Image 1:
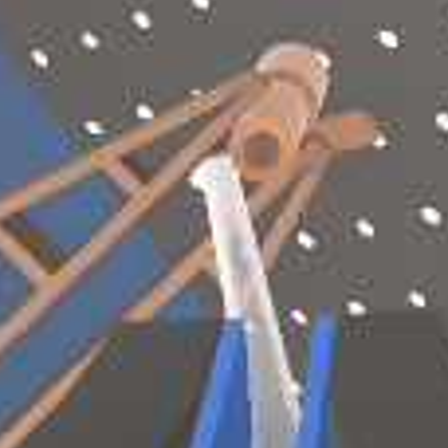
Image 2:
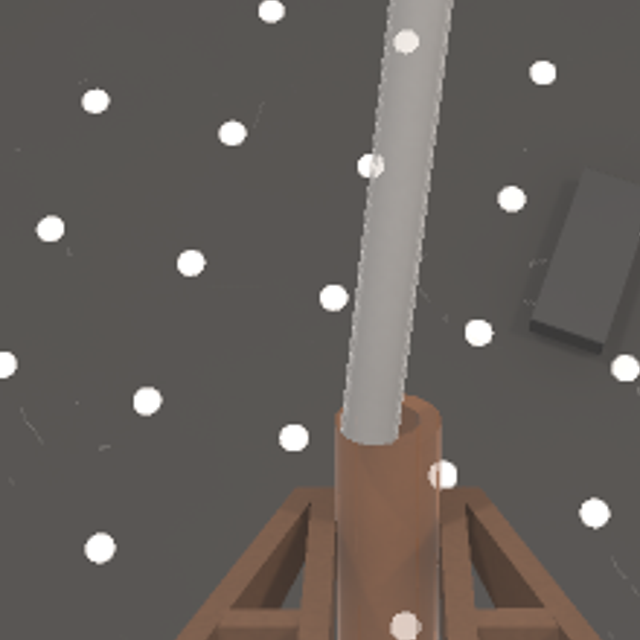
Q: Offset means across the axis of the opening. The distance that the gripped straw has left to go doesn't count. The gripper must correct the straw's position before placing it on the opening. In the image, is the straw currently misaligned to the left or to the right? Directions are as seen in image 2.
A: To the left

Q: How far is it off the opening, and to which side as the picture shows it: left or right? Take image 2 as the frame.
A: 1.7 mm to the left

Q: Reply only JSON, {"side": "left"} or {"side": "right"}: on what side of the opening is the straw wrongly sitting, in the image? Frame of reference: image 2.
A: {"side": "left"}

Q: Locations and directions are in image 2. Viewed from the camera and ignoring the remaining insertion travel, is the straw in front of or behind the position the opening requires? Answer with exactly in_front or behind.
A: in_front

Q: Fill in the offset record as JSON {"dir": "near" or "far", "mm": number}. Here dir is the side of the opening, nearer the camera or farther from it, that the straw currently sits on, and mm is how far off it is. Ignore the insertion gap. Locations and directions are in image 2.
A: {"dir": "near", "mm": 6.4}

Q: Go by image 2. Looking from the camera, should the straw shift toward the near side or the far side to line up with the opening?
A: Far side

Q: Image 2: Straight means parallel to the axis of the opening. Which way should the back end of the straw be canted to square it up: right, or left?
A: It should be canted left.

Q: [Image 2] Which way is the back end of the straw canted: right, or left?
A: It's canted right.

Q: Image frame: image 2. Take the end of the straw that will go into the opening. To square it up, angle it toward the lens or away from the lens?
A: Away from the lens

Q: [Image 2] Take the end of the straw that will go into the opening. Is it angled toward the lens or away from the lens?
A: Toward the lens
